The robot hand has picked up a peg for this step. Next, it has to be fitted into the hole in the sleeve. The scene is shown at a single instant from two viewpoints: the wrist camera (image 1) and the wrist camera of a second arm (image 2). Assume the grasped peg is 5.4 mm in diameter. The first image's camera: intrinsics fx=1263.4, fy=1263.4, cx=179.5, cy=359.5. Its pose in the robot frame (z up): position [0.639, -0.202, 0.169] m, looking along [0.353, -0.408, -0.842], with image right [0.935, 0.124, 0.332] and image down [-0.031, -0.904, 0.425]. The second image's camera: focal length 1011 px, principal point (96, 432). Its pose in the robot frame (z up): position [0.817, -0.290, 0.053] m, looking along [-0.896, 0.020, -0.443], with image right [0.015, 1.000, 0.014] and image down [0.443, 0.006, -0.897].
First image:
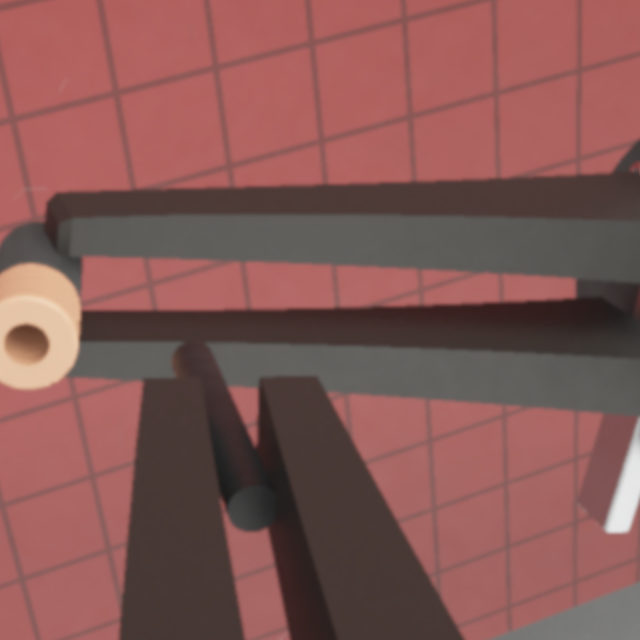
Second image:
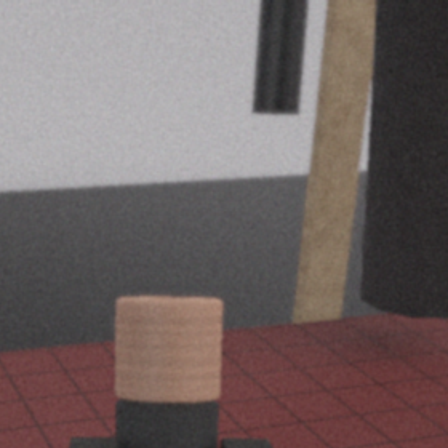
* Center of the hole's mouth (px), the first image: (26, 344)
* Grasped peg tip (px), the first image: (192, 360)
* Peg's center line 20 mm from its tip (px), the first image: (221, 431)
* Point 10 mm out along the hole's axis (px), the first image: (22, 374)
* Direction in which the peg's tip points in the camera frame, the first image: [-0.16, -0.40, 0.90]
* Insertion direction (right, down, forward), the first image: [-0.05, -0.42, 0.91]
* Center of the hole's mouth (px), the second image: (169, 298)
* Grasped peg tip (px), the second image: (275, 114)
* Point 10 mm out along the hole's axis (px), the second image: (170, 225)
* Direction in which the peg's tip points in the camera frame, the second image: [-0.04, 0.96, 0.27]
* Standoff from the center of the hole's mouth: 21.8 mm
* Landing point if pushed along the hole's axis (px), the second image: (268, 305)
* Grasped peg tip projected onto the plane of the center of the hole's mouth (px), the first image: (183, 296)

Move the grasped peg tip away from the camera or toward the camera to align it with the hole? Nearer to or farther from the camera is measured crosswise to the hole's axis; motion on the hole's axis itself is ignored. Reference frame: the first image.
Away

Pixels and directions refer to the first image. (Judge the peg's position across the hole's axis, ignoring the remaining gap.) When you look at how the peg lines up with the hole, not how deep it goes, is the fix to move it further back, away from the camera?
Yes

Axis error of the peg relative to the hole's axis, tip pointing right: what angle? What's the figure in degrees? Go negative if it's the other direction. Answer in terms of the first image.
-6

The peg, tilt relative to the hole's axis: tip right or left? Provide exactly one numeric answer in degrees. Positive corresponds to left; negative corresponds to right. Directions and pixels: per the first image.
+6
